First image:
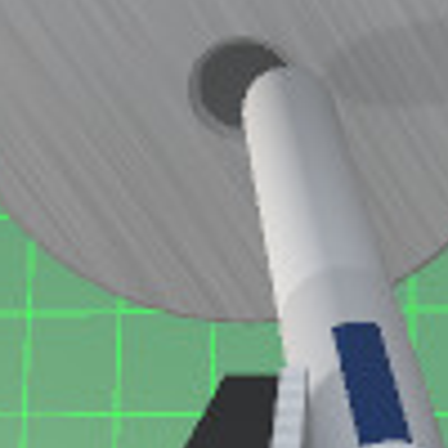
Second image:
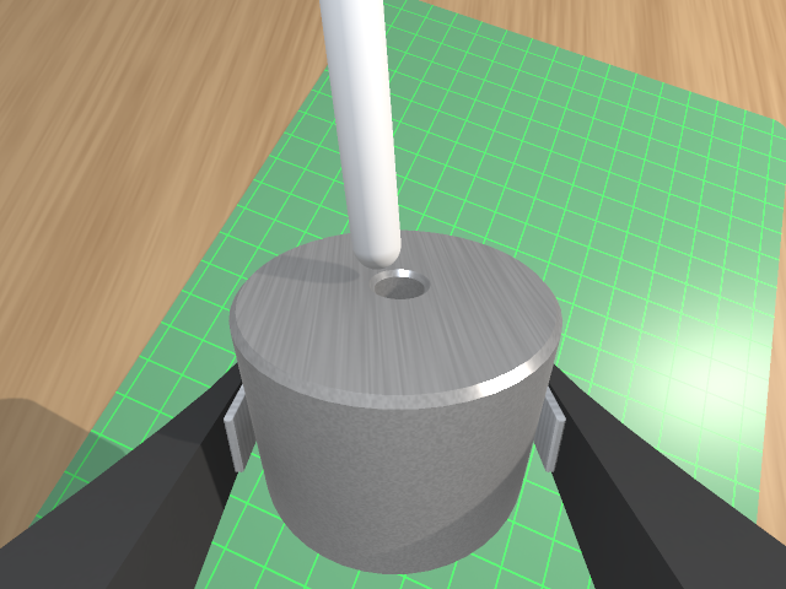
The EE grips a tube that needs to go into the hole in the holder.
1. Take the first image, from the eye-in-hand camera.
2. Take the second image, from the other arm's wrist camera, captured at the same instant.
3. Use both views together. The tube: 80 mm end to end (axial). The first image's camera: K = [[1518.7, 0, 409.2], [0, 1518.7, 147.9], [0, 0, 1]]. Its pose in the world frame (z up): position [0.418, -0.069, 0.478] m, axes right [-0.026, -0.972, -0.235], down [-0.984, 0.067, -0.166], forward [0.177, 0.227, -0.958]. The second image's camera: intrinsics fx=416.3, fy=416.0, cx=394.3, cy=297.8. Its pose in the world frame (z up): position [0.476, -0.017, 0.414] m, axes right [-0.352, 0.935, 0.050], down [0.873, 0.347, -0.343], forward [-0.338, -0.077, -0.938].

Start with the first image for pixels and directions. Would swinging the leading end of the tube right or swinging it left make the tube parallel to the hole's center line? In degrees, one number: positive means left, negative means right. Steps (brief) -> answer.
Leading end at [284, 94]
50 mm back along its center line: [362, 407]
If it were straight, that would be at [286, 410]
The difference has a component of 75.7 px right
At about 16.15 px/mm, that's 75.7 / 16.15 = 4.7 mm
Its tail end leans asin(4.7 / 50) = 5° that way, so its leading end points left
So: -5

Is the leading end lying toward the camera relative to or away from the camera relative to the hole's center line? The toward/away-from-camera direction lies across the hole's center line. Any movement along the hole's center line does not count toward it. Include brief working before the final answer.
The first image: leading end at [284, 94], hole at [245, 90]
The second image: leading end at [378, 266], hole at [399, 283]
Let g be the gap along the axis, d the offset away from the first image's camera, and s the offset to the right in the first image
s ≈ 3.6 mm
In the first image it looks 0.2 mm out along the axis: 0.39 g + 0.92 d - 0.03 s = 0.2
In the second image it looks 2.8 mm out along the axis: 0.88 g + 0.43 d + 0.22 s = 2.8
Solving: g = 2.7 mm, d = -0.8 mm
So: toward

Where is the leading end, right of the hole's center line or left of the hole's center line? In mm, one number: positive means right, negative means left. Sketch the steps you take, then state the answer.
Leading end at [284, 94], hole at [245, 90]
Gap along the axis ≈ 2.8 mm
Pushed straight in, it lands at [284, 82]
Its miss has a component of 38.5 px right
Scale that way ≈ 10.79 px/mm
Offset = 38.5 / 10.79 = 3.6 mm
So: 3.6
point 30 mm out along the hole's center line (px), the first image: [237, 245]
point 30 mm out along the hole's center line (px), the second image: [402, 92]
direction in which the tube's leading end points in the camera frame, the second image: [0.08, 0.88, 0.48]
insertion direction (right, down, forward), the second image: [-0.01, 0.86, 0.51]
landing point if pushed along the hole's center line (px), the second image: [379, 280]
